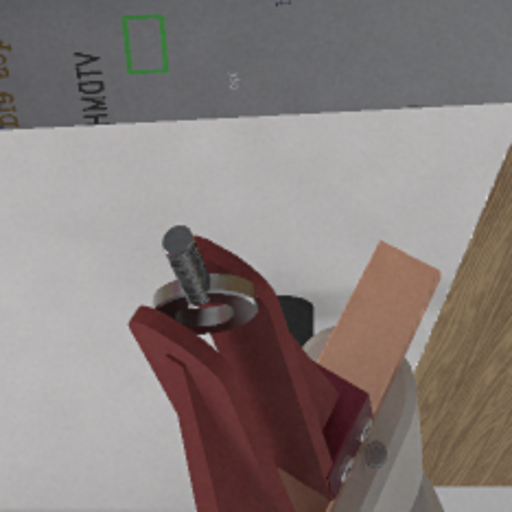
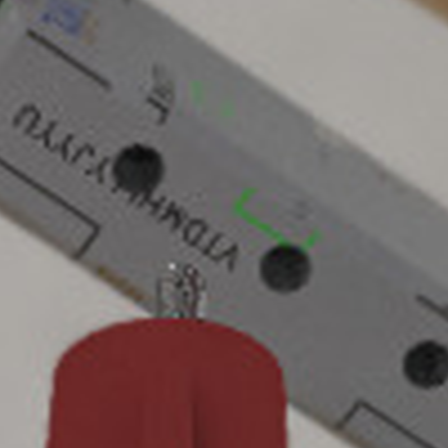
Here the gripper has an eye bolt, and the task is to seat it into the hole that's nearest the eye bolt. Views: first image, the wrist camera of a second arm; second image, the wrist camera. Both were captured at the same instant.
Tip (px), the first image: (177, 240)
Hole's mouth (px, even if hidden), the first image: (124, 88)
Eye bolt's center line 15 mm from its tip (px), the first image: (198, 287)
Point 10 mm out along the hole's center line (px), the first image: (131, 148)
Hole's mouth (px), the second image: (138, 169)
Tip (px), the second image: (180, 282)
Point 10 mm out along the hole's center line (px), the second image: (136, 200)
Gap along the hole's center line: 27.0 mm
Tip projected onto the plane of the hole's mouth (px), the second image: (180, 190)
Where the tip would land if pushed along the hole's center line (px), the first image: (164, 90)
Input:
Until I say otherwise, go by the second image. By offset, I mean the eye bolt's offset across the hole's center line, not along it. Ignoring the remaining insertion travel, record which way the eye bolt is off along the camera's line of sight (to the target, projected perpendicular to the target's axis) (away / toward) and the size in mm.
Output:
Away, 1.9 mm
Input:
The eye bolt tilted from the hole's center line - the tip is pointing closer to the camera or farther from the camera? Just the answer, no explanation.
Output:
Closer
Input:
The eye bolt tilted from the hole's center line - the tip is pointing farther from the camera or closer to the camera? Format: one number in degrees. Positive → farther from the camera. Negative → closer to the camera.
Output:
-13
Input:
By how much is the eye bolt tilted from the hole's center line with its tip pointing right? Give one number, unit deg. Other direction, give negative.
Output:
0
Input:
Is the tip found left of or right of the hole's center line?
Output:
Right
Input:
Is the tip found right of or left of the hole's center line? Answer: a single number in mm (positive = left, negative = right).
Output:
-4.0
